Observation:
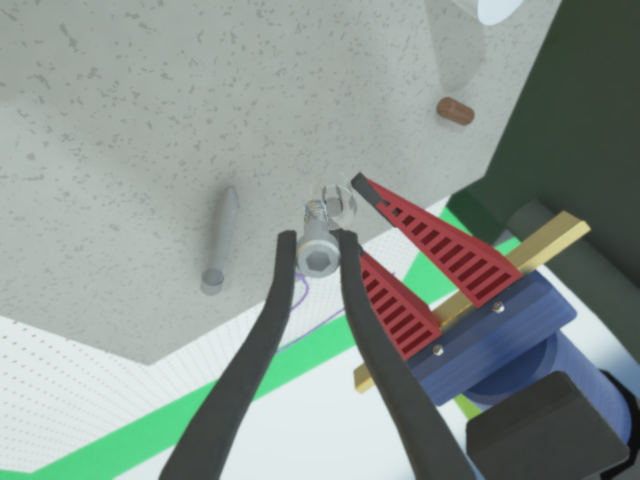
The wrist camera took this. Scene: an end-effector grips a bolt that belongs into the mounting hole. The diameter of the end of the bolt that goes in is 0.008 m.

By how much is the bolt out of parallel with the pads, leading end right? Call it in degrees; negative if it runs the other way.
-1.6
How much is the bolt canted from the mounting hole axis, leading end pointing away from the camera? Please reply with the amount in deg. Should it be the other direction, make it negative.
-3.8
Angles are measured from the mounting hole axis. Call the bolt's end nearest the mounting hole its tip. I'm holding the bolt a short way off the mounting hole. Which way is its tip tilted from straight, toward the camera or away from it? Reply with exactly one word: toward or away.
toward
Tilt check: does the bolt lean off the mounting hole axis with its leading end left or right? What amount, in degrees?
left, 1.4°
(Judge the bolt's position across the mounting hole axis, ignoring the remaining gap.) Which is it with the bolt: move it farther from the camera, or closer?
Move it farther from the camera, 4.5 mm.
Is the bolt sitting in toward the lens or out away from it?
in
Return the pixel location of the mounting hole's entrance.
(333, 208)
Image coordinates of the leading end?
(315, 208)
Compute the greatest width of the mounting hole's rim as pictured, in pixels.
21 px
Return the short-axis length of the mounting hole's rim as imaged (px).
20 px
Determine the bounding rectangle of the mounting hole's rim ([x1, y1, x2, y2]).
[322, 198, 343, 218]
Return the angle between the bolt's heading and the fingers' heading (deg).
18.1°
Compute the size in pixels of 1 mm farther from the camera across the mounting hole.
2.4
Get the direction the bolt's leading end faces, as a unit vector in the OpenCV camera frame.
[-0.03, -0.47, 0.88]
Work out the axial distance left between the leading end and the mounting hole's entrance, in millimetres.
11.4 mm
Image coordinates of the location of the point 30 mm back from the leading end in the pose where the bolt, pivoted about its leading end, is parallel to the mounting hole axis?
(314, 246)
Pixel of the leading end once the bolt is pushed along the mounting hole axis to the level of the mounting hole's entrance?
(315, 198)
